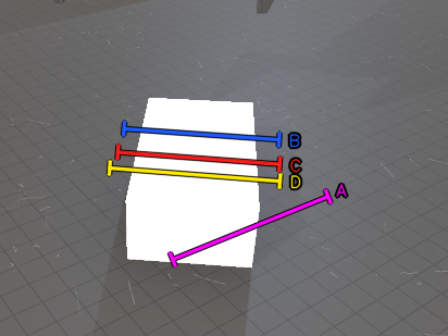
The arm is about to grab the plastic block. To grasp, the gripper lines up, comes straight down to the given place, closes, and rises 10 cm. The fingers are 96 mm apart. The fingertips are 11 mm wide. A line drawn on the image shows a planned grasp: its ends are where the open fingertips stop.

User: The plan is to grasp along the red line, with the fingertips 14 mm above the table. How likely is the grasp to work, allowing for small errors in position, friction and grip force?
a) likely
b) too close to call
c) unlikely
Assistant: a
